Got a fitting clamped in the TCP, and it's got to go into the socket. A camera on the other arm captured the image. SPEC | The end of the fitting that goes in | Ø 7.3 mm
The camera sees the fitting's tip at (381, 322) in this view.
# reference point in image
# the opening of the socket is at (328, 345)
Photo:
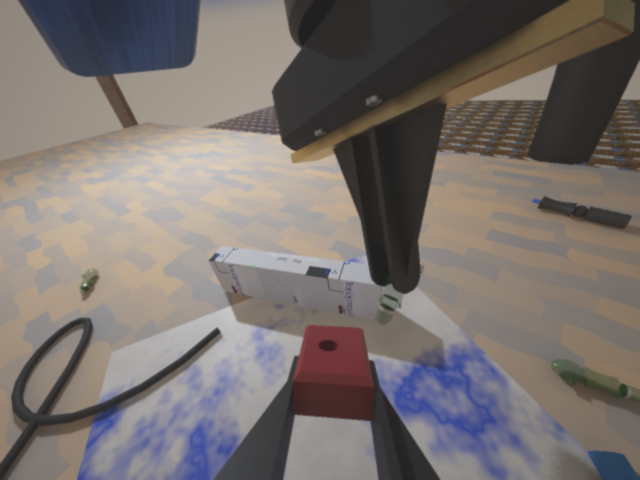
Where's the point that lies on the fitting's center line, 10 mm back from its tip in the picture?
(388, 304)
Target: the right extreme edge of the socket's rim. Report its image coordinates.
(337, 346)
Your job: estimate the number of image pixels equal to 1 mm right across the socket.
2.4
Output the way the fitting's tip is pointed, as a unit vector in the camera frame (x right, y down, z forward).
[-0.32, 0.94, 0.13]
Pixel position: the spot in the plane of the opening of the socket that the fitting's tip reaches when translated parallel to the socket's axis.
(380, 326)
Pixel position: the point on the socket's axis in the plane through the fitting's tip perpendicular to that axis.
(328, 340)
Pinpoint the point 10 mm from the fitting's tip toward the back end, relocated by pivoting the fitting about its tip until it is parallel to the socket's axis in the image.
(382, 303)
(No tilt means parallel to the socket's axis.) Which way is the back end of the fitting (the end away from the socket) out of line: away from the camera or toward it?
Away from the camera
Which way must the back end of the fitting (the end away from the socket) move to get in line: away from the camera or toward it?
Toward it
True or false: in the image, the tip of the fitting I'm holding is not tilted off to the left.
False
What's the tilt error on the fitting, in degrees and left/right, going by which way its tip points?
17.4° left
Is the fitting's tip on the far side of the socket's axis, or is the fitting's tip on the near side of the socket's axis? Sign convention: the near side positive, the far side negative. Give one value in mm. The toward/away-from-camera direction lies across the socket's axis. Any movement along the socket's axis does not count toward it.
-20.1
